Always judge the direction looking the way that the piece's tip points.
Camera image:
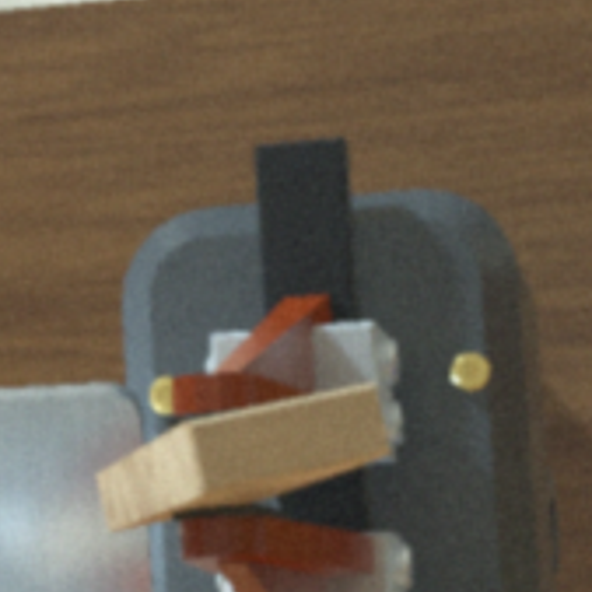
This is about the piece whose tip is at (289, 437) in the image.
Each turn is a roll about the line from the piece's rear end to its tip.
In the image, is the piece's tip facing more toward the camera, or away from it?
Toward
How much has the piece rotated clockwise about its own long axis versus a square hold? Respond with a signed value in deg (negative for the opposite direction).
10
